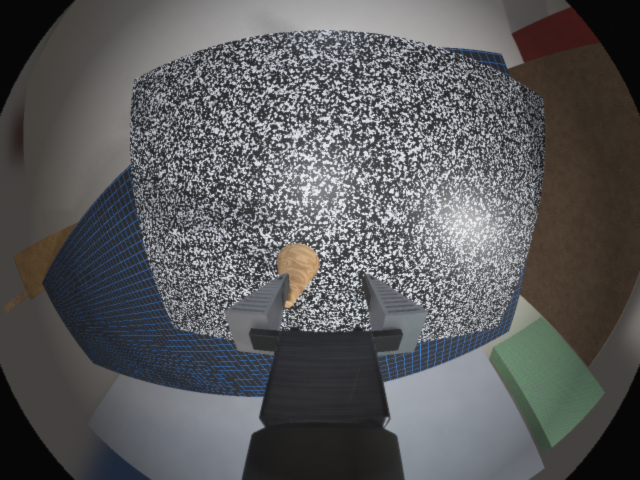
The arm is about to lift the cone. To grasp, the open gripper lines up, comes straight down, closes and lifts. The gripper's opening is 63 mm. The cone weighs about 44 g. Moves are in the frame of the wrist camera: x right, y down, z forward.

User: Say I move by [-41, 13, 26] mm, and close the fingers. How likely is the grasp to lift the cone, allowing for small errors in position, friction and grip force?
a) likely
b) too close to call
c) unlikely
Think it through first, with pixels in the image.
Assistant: Open fingertips: [253, 287] and [315, 289]
Their height above the table: 64 mm
Way in: clear.
The fingers overlap it by 19 mm from their tips.
Width at the pads: 17 mm
Once gripped, the pads press on it about 15° from head-on.
Weight: about 44 g
Center of mass: [295, 272], 3 mm horizontally from the middle of where it's gripped
The pads can hold that.
Answer: a

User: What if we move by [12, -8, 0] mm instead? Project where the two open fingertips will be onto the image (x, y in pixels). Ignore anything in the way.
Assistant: [303, 270] and [377, 270]

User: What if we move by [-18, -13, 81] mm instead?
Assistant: [284, 257] and [335, 257]

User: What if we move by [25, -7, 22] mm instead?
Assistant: [318, 269] and [383, 268]

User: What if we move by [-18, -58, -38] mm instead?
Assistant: [255, 205] and [348, 203]
